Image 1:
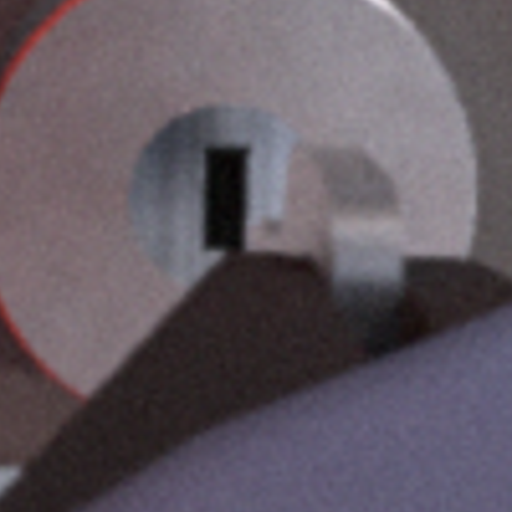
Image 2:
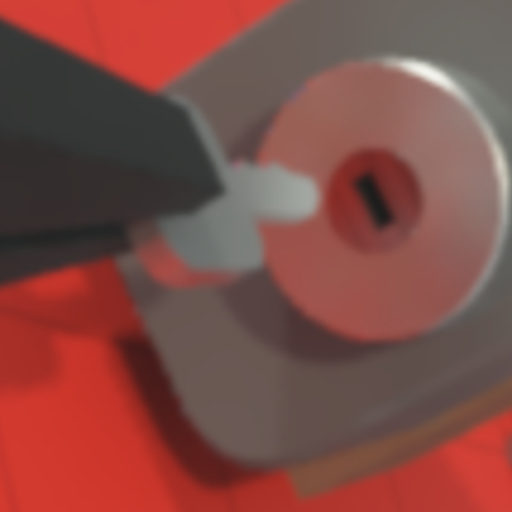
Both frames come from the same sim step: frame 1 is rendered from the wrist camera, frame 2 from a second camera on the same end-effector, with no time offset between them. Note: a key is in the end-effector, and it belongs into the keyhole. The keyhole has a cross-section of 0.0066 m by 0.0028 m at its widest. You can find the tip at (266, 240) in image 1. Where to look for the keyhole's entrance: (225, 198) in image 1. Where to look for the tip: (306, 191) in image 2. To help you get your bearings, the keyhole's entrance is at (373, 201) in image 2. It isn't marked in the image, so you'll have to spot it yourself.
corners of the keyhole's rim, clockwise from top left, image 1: (204, 145), (249, 146), (245, 250), (201, 250)
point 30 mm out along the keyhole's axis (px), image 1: (270, 312)
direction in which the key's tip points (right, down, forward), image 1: [-0.06, -0.16, 0.98]
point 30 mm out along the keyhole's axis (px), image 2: (244, 209)
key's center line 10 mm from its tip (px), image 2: (262, 190)
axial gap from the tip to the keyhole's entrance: 0.0170 m
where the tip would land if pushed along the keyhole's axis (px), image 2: (376, 188)
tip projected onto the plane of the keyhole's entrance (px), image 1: (241, 181)
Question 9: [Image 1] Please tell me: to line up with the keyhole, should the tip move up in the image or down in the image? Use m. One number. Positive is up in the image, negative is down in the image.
-0.0011
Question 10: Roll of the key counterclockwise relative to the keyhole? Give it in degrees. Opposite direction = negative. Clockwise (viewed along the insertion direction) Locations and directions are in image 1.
-1
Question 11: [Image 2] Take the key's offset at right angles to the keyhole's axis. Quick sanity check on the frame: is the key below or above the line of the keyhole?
Above
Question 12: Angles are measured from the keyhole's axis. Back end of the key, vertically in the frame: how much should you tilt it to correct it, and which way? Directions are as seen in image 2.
2°, down
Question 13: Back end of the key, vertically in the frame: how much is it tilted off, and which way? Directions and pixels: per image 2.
2°, up
